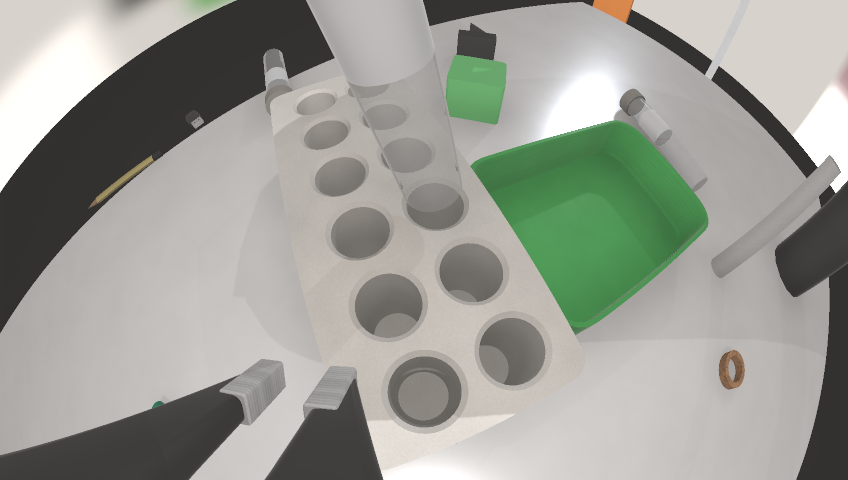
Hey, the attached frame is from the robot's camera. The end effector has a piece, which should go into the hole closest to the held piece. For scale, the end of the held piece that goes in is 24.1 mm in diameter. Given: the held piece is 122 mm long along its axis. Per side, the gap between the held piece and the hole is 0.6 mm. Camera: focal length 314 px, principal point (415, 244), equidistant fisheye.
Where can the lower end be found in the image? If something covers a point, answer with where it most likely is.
(432, 187)

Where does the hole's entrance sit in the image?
(435, 202)

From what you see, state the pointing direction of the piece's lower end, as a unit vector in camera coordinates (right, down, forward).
[0.23, 0.41, 0.88]

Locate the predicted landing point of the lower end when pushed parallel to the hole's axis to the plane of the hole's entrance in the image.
(431, 204)

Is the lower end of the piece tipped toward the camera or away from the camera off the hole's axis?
Away

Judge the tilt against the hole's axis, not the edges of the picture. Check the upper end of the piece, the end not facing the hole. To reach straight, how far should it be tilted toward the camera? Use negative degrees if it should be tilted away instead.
-5.5°

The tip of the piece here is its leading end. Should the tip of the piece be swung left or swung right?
It should be swung left.

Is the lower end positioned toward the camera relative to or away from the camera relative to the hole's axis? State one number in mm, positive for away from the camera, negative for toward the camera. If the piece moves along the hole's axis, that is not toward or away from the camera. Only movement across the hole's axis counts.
-1.2

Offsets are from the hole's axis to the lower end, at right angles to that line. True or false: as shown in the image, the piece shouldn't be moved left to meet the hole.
True

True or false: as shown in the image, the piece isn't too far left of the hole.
False
